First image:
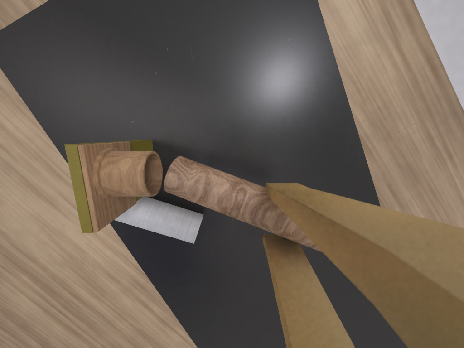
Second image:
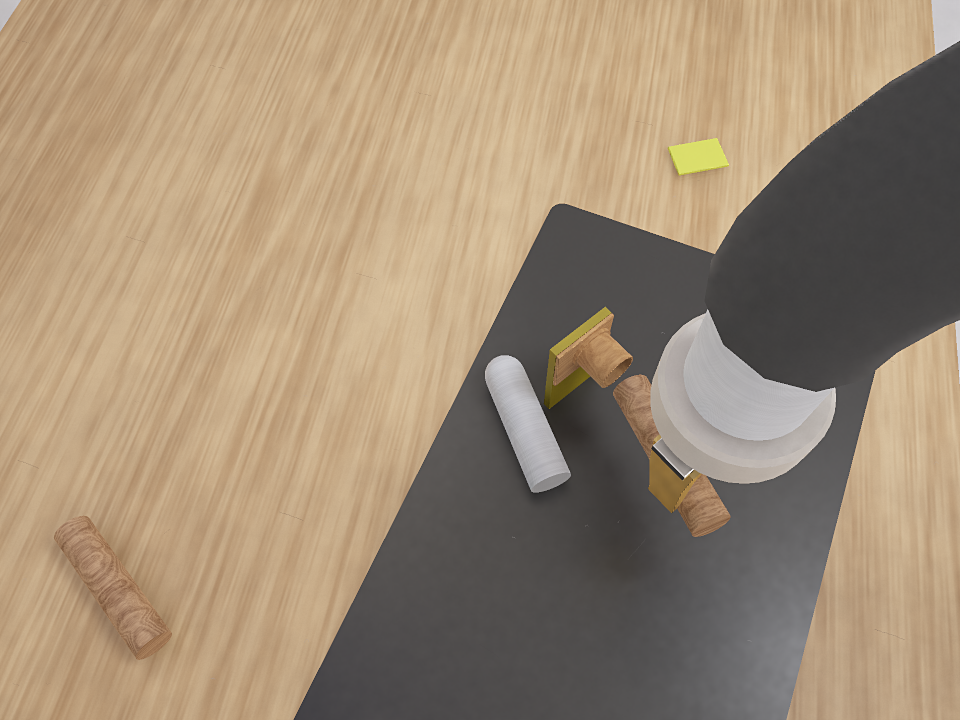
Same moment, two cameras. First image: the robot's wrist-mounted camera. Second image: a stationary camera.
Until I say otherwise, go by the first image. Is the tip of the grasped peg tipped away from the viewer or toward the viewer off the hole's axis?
Away
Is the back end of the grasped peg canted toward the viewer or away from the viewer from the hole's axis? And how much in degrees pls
Toward, 4.8 deg
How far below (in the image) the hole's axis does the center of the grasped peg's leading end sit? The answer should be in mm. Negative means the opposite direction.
0.1
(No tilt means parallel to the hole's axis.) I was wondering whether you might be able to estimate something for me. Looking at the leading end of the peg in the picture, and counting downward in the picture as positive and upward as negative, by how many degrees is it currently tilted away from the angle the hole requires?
-20.2°
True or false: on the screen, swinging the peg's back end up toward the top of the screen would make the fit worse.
False
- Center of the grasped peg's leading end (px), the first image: (174, 174)
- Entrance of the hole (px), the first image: (154, 173)
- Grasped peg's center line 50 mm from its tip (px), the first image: (244, 200)
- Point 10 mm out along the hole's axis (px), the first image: (169, 173)
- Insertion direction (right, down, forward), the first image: [-1.00, 0.00, -0.02]
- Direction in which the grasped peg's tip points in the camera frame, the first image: [-0.94, -0.35, 0.06]
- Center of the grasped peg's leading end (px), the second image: (630, 386)
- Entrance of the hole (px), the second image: (617, 372)
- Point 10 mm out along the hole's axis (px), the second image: (627, 382)
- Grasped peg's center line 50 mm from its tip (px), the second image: (665, 446)
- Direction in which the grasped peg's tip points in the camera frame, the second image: [-0.35, -0.76, 0.56]
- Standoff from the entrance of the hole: 13.1 mm
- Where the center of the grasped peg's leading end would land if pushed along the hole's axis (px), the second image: (616, 373)
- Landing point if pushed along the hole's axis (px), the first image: (155, 173)
